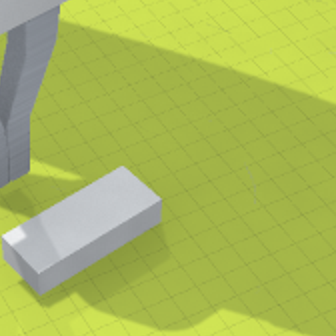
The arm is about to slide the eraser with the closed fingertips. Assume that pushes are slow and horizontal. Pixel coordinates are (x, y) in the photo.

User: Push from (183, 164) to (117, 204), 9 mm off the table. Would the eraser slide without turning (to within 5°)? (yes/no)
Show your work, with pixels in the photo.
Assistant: In the photo, it goes mostly left.
The center of mass is at (82, 228).
The push's line passes through the center of mass.
Pushing left, through the center of mass, slides it with almost no turn.
Answer: yes
